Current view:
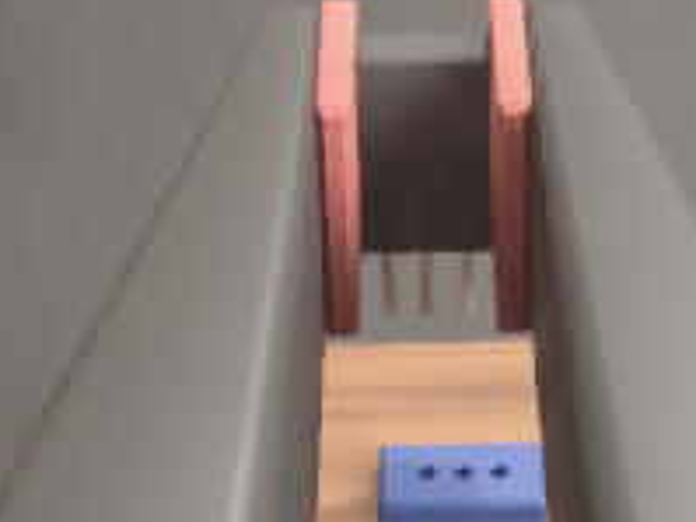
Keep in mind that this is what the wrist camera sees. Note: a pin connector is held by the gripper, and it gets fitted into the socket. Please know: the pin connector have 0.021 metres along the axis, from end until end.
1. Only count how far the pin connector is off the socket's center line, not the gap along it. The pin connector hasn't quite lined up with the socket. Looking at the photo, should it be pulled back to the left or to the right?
It should be pulled back to the right.
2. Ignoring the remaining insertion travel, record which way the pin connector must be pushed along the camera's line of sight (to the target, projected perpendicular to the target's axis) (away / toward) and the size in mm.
Toward, 2.2 mm
